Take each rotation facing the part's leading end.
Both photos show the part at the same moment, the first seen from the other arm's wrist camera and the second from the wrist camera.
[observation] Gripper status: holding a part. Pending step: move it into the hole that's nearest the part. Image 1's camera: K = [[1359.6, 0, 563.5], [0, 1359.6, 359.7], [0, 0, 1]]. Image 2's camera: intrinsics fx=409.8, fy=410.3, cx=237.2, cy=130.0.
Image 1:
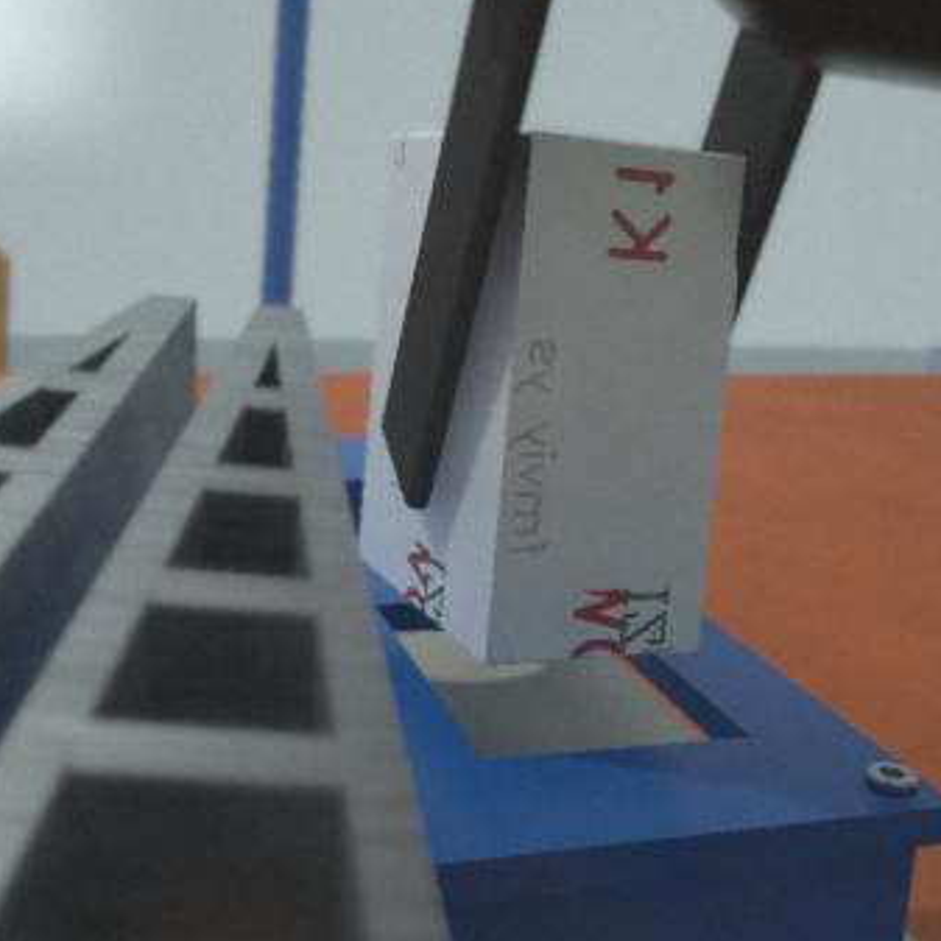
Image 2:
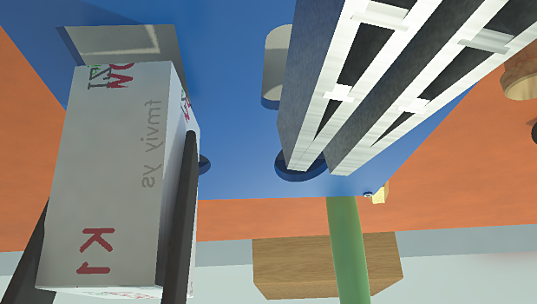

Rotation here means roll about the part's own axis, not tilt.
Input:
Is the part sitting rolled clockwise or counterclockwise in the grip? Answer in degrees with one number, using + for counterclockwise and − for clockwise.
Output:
-5

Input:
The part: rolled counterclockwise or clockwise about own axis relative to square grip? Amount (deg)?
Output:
clockwise, 5°
